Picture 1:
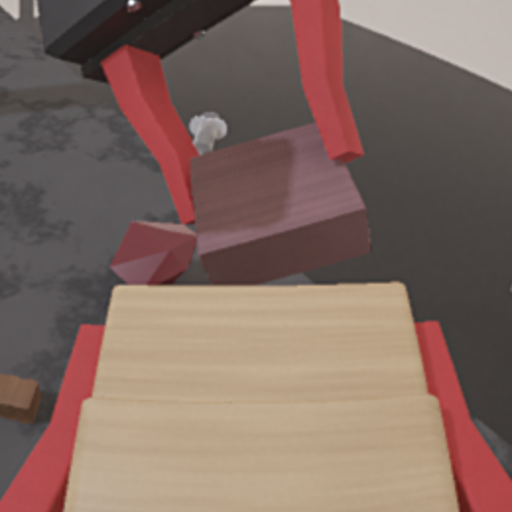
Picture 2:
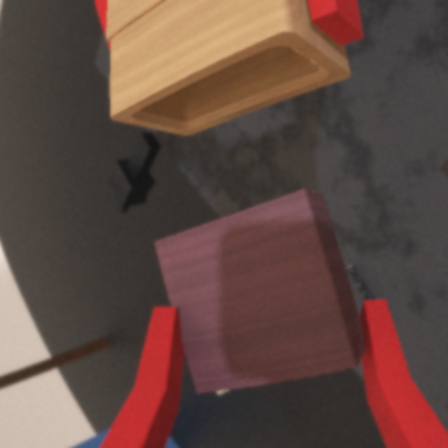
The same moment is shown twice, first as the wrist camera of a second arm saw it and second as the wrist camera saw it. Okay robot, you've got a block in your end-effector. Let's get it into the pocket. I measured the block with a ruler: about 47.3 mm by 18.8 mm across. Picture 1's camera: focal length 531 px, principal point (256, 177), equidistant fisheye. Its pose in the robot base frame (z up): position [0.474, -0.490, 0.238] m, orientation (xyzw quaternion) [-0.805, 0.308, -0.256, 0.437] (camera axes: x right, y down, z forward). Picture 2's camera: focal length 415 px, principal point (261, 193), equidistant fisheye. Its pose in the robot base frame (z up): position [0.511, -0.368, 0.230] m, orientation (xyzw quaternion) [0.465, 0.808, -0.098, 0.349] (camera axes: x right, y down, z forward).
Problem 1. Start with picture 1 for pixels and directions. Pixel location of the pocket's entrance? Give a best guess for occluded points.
(259, 330)

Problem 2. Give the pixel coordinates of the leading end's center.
(288, 254)

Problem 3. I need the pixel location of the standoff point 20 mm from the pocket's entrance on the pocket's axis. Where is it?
(259, 262)

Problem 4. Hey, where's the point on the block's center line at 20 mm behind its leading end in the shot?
(275, 208)

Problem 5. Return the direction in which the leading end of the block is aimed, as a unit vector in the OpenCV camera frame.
[0.15, 0.60, -0.79]

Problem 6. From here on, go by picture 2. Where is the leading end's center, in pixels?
(237, 218)

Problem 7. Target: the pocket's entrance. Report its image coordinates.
(224, 95)

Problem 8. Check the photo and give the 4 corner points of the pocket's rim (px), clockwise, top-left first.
(135, 116), (280, 48), (324, 76), (186, 128)

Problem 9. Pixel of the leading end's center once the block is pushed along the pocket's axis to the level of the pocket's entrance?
(225, 112)

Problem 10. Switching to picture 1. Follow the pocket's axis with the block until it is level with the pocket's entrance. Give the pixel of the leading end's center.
(294, 352)

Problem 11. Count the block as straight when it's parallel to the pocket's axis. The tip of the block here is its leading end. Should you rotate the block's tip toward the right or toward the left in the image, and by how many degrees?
Toward the left, 9°

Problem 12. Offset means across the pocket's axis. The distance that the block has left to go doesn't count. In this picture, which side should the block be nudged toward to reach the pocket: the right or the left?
It should be nudged toward the left.

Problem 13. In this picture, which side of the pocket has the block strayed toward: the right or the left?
It has strayed toward the right.

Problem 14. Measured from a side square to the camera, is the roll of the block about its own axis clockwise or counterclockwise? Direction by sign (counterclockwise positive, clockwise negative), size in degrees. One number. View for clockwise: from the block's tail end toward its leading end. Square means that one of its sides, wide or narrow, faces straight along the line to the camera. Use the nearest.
0

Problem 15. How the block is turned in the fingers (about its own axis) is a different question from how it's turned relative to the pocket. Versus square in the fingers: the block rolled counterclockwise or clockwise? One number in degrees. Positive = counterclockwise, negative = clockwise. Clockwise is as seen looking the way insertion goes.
22

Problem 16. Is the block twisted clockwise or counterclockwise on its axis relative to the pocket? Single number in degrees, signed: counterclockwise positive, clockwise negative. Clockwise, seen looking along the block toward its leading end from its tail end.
-12

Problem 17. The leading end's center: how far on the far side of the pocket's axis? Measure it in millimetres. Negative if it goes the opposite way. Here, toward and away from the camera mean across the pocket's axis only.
10.7

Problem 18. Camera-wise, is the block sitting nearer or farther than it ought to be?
farther

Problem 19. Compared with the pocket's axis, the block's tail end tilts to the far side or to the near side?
Far side
